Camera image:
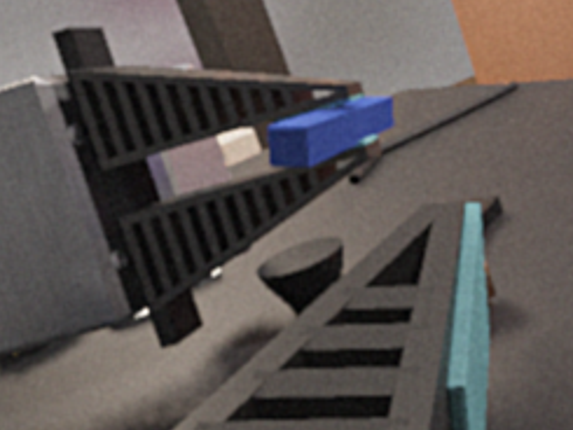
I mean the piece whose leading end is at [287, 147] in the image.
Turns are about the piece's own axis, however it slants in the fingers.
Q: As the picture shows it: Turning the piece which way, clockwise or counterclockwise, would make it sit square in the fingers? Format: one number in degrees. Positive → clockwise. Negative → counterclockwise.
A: -15
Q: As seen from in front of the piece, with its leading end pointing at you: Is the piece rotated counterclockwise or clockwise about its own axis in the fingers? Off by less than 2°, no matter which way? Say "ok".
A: Clockwise
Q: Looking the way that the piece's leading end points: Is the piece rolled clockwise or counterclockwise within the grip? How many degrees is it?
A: 15° counterclockwise
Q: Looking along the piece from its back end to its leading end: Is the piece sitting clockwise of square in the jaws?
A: No
